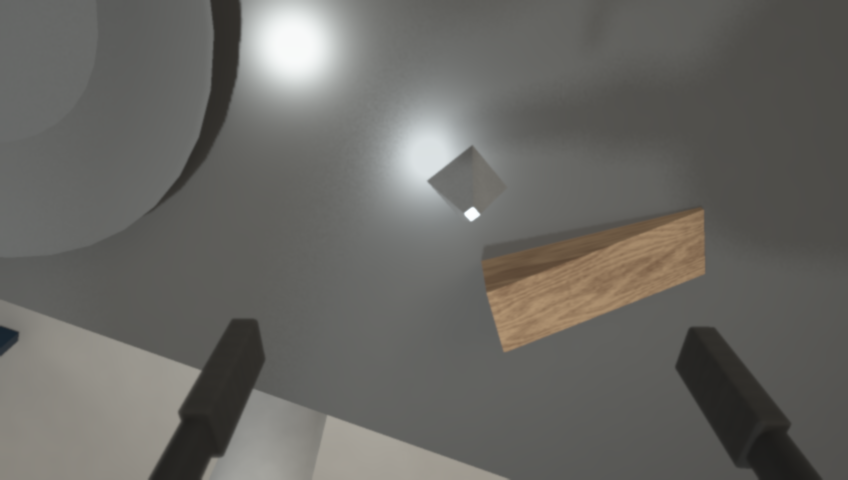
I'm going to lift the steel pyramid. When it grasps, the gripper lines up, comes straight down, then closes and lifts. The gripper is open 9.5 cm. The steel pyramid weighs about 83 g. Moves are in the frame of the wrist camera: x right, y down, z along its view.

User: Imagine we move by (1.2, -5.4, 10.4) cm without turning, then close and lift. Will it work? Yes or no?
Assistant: No

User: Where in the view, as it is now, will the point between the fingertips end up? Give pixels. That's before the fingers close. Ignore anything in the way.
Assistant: (475, 171)

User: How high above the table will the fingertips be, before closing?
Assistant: 1.7 cm
